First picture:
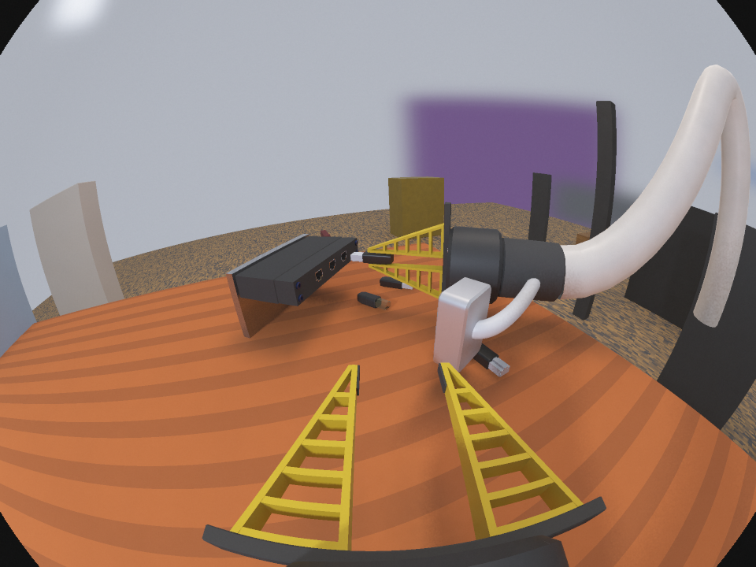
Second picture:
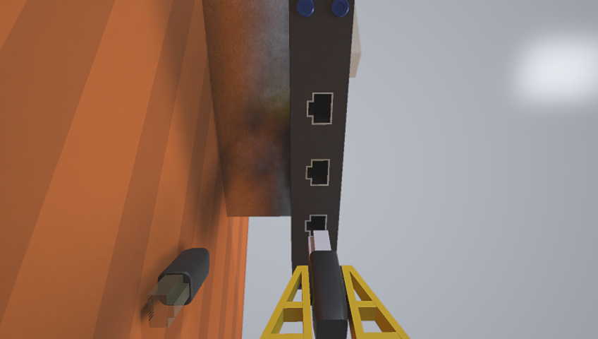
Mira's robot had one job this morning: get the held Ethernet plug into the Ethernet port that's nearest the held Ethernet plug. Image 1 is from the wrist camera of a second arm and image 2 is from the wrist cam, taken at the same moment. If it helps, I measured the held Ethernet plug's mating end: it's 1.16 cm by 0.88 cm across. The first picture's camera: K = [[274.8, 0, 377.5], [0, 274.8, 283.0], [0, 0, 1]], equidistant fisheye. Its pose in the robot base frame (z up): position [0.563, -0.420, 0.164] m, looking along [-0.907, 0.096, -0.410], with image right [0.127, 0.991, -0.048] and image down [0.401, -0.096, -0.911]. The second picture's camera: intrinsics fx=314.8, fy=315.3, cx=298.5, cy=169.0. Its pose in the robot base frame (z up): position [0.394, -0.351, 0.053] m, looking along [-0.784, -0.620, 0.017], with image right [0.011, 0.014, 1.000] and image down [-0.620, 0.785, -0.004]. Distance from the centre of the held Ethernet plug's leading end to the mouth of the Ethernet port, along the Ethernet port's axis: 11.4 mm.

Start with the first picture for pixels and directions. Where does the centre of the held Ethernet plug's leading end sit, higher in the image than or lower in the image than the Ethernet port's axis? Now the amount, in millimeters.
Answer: 0 mm

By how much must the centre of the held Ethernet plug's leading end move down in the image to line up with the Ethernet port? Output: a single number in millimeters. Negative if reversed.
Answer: 0

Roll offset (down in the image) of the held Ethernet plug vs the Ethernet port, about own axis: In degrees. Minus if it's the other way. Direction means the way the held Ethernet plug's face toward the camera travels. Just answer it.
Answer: 0
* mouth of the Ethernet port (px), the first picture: [343, 255]
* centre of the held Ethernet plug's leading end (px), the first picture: [352, 256]
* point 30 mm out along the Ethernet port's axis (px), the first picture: [367, 256]
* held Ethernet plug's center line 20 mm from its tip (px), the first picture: [368, 256]
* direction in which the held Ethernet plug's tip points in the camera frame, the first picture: [-0.95, -0.09, 0.31]
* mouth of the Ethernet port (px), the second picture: [318, 225]
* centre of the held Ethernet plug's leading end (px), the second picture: [320, 240]
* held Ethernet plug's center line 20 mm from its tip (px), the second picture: [324, 271]
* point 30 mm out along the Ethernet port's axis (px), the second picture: [323, 269]
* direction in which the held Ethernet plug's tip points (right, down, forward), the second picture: [-0.02, -0.43, 0.90]
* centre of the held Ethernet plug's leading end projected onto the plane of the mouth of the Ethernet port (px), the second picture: [318, 225]
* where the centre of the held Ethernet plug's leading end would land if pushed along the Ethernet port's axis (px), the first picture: [343, 255]
